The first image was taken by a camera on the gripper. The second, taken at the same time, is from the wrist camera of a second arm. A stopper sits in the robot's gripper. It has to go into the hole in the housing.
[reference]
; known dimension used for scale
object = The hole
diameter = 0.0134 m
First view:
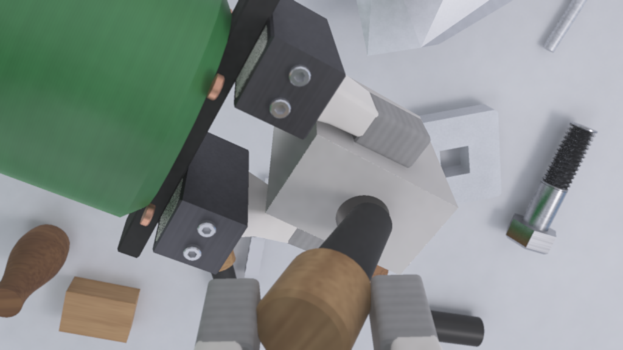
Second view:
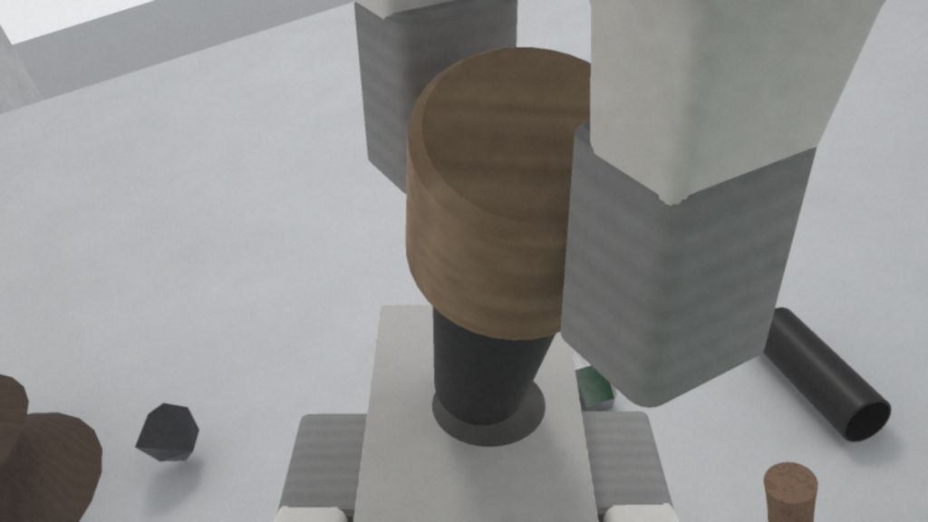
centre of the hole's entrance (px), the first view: (362, 217)
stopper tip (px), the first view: (370, 223)
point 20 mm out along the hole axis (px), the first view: (370, 271)
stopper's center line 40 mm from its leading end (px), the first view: (309, 319)
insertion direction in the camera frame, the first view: [-0.01, -0.51, 0.86]
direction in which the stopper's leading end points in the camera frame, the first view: [0.37, -0.37, 0.86]
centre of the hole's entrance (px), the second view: (488, 403)
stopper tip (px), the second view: (480, 380)
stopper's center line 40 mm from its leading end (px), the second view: (526, 174)
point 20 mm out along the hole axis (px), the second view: (489, 266)
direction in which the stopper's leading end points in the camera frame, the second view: [-0.07, 0.52, 0.85]
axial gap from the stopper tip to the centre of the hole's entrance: 2.3 mm
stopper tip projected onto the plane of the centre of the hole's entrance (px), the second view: (480, 395)
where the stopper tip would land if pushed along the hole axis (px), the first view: (369, 217)
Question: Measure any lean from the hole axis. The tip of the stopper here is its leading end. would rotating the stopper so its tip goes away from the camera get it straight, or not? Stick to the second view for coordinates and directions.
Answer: no
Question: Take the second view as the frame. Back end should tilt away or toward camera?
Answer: away
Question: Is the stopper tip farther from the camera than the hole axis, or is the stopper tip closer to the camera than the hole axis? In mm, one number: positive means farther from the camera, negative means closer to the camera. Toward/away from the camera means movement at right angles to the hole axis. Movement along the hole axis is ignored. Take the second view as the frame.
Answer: 1.4
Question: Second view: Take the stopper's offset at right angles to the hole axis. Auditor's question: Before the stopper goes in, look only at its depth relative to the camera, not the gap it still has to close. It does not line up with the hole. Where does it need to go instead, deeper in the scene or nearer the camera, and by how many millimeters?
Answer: Nearer the camera, 1.4 mm
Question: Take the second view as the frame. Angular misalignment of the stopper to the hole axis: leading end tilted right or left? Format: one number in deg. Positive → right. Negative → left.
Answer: -5
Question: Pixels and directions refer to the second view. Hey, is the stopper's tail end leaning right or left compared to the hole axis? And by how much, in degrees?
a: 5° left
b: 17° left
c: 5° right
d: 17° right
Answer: c
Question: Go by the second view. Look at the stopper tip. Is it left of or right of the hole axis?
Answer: left
